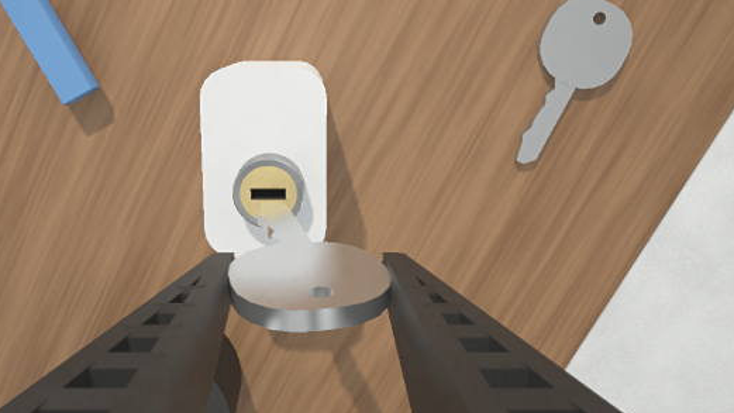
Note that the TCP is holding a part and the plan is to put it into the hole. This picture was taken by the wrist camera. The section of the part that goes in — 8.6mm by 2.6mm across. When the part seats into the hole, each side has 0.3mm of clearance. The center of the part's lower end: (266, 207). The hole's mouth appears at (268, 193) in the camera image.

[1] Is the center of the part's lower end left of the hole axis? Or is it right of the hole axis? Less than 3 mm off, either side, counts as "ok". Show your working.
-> Tip at (266, 207), hole at (268, 193)
Gap along the axis ≈ 7.3 mm
Pushed straight in, it lands at (268, 198)
Its miss has a component of 1.3 px right
Scale that way ≈ 3.91 px/mm
Offset = 1.3 / 3.91 = 0.3 mm
So: ok
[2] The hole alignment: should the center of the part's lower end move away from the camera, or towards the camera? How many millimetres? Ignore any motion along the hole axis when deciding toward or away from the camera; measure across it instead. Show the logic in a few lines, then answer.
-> Tip at (266, 207), hole at (268, 193)
Gap along the axis ≈ 7.3 mm
Pushed straight in, it lands at (268, 198)
Its miss has a component of 4.8 px away from the camera
Scale that way ≈ 3.77 px/mm
Offset = 4.8 / 3.77 = 1.3 mm
So: towards, 1.3 mm
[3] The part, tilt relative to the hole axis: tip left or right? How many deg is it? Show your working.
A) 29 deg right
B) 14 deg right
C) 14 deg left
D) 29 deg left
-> Tip at (266, 207)
50 mm back along its center line: (319, 300)
If it were straight, that would be at (244, 295)
The difference has a component of 74.2 px right
At about 6.16 px/mm, that's 74.2 / 6.16 = 12.0 mm
Its rear end leans asin(12.0 / 50) = 14° that way, so its tip points left
So: C
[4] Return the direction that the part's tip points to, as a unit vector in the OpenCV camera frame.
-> [-0.24, -0.22, 0.94]
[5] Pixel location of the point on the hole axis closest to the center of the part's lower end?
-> (266, 201)
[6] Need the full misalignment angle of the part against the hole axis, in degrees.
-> 14 deg
